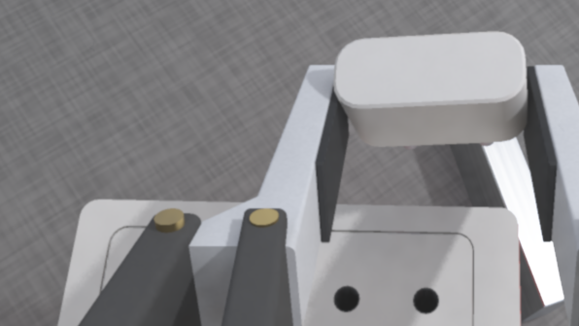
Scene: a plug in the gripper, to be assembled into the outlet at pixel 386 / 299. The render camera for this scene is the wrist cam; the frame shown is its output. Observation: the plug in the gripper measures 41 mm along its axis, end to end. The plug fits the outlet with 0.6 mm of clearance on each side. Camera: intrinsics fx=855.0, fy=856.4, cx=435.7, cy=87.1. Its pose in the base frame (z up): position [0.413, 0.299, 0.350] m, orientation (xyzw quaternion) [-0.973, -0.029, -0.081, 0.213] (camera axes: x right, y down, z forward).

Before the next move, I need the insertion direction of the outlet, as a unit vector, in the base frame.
[0.17, 0.00, -0.99]

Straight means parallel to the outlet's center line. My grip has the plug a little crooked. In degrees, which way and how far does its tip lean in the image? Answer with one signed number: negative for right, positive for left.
-7°

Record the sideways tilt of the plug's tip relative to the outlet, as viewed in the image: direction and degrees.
Right, 7°

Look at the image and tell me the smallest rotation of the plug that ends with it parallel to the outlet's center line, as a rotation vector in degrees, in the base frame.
[0, 7, 0]

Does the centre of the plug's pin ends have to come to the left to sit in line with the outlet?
Yes

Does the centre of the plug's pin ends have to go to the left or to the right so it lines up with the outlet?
Left

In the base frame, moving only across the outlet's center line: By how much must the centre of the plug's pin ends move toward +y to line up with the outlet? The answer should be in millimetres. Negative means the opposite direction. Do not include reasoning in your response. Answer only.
-38.0

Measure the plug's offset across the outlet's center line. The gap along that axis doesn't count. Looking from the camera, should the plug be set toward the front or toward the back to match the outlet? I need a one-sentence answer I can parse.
It should be set toward the front.

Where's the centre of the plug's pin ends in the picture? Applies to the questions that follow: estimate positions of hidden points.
(448, 140)

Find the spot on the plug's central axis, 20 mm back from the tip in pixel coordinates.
(439, 109)

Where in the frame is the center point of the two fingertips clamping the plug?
(436, 101)

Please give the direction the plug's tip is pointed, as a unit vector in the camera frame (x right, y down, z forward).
[0.11, 0.41, 0.90]

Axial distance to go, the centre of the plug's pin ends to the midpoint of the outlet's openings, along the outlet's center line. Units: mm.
Hard to tell when looking along the axis: probably 2 to 24 mm. A side view would help.

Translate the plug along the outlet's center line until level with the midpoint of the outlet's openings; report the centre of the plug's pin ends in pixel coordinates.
(448, 151)
